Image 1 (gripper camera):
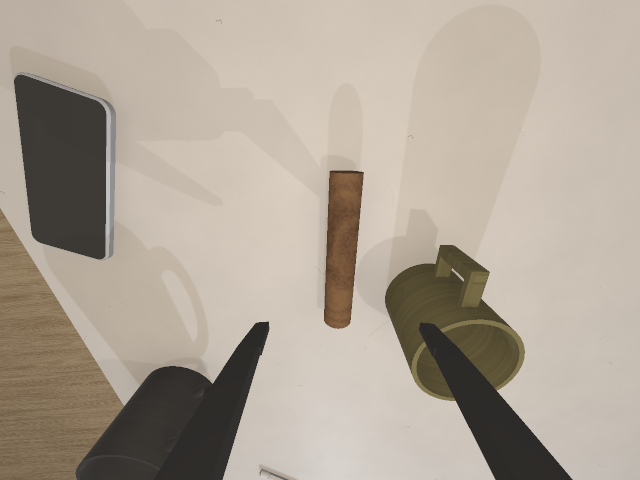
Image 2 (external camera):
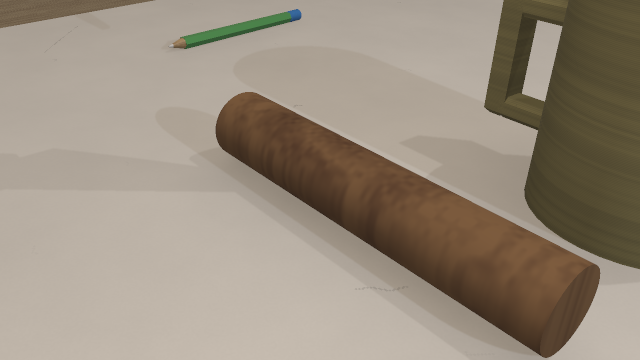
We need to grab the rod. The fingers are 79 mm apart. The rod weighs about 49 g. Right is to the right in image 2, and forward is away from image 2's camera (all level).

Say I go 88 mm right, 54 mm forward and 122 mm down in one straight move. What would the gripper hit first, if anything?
The mug
